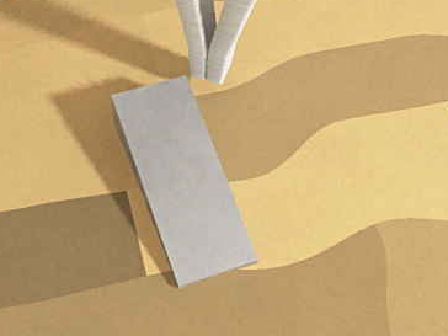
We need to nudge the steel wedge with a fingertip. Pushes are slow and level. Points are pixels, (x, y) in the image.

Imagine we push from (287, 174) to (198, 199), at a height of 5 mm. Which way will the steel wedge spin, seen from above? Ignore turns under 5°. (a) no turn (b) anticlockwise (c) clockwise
c
